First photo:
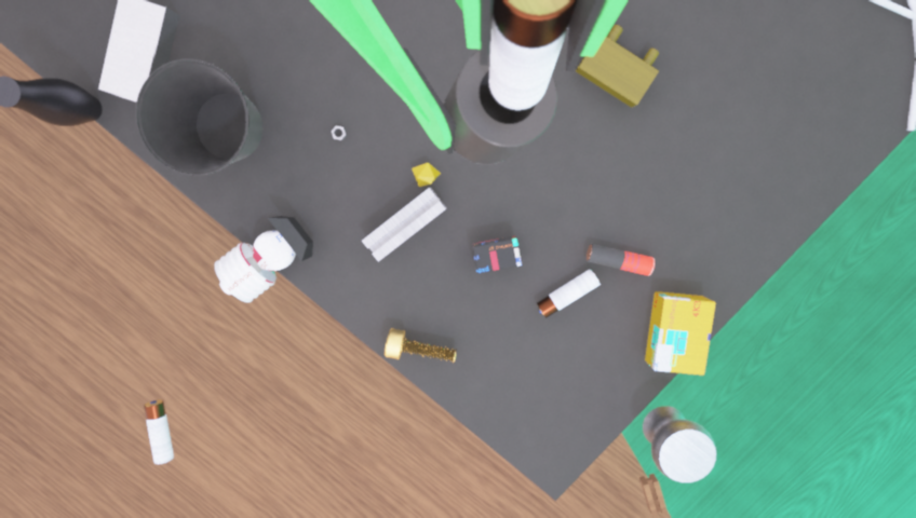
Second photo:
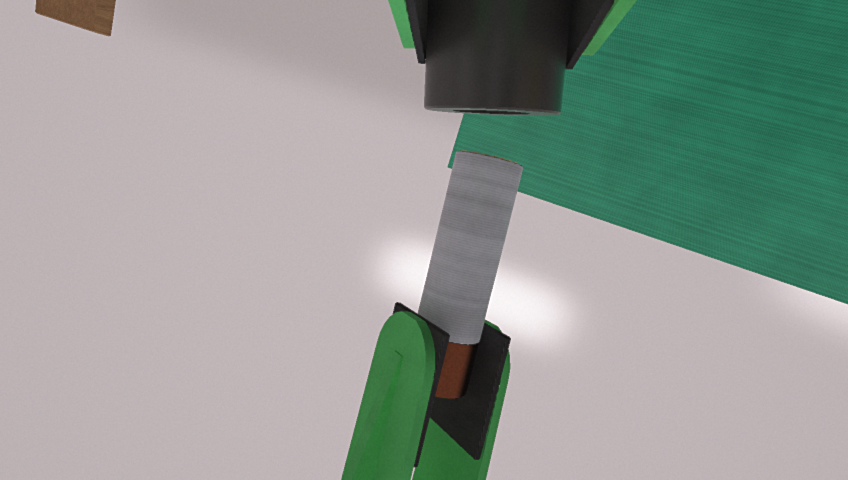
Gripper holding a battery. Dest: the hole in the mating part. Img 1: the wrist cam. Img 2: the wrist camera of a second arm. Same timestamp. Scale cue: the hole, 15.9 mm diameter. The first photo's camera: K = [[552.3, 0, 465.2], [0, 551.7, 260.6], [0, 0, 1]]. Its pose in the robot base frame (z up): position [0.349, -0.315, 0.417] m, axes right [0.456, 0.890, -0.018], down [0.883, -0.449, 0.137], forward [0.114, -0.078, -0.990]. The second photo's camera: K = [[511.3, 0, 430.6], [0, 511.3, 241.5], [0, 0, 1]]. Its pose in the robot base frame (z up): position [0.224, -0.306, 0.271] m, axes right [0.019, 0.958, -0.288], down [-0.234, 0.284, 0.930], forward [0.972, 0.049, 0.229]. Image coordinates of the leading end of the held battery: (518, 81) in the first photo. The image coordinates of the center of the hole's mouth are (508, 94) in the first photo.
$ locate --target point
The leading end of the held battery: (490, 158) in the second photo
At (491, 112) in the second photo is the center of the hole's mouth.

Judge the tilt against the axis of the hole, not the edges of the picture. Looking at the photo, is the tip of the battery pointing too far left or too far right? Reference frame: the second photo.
It's pointing too far right.
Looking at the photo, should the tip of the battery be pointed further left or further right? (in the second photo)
It should be pointed further left.
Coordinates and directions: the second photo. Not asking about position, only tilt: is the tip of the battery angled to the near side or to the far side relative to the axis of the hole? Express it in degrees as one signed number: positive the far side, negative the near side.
7.7
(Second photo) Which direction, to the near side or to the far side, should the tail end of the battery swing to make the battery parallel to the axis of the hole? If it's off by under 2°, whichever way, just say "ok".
Far side
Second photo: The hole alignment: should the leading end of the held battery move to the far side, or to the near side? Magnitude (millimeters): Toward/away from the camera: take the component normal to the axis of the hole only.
Far side, 0.4 mm
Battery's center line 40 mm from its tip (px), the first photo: (533, 4)
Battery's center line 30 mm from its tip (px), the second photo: (455, 296)
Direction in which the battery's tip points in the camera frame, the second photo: [0.23, -0.97, -0.09]
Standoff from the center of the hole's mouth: 9.2 mm
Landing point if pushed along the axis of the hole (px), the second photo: (493, 112)
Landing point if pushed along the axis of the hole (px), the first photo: (508, 92)
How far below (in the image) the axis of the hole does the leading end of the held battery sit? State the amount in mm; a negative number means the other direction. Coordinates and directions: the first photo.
-0.5
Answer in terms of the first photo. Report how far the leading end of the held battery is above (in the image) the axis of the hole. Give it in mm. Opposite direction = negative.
0.5
